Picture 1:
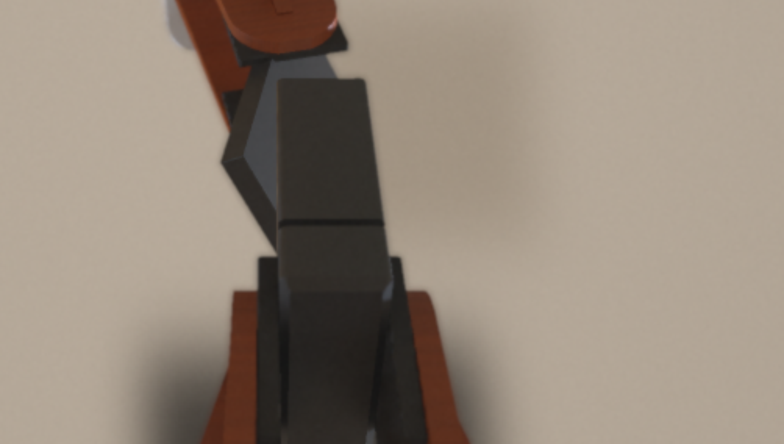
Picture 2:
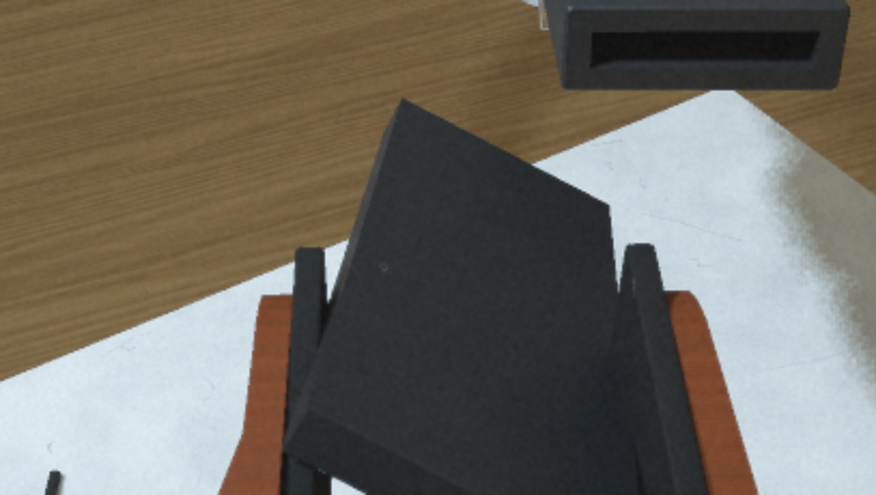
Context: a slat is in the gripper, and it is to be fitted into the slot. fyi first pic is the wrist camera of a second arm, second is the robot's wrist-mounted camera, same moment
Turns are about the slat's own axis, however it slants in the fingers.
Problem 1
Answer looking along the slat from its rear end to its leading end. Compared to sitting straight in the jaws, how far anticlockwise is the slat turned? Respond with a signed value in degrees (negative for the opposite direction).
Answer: -27
